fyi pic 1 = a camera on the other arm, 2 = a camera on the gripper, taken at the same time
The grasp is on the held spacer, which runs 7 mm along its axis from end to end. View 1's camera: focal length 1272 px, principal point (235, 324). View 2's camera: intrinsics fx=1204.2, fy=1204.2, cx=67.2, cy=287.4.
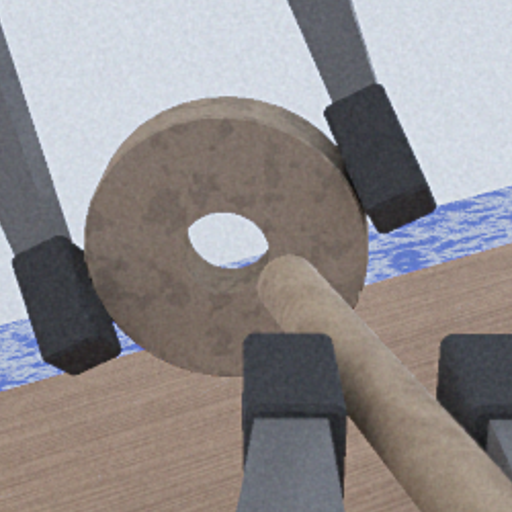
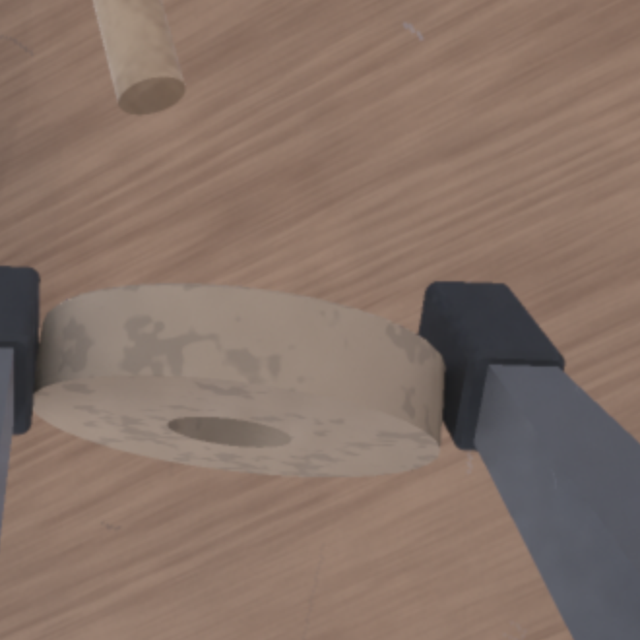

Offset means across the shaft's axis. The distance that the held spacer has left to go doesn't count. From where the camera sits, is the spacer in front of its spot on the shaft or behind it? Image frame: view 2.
behind

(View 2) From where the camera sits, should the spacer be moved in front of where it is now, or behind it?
in front

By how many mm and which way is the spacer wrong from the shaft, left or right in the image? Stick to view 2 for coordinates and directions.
1.7 mm right

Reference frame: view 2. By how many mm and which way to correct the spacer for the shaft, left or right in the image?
1.7 mm left

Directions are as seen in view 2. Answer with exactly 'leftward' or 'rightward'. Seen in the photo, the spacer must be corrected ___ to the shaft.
leftward

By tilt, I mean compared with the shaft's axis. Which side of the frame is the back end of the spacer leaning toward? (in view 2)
Left

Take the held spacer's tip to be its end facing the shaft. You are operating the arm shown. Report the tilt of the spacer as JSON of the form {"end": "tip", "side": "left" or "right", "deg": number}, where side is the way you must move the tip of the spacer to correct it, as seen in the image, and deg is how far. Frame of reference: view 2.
{"end": "tip", "side": "left", "deg": 20}

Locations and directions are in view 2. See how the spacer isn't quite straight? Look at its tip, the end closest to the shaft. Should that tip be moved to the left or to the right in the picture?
Left
